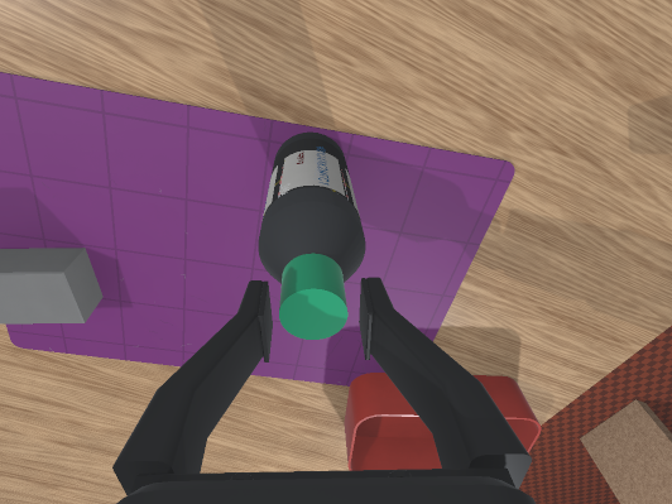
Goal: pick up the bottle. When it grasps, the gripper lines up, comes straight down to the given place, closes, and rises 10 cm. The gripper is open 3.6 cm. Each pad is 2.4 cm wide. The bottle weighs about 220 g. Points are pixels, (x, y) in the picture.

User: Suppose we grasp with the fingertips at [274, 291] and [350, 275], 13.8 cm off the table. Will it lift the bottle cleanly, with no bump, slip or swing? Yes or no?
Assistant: Yes
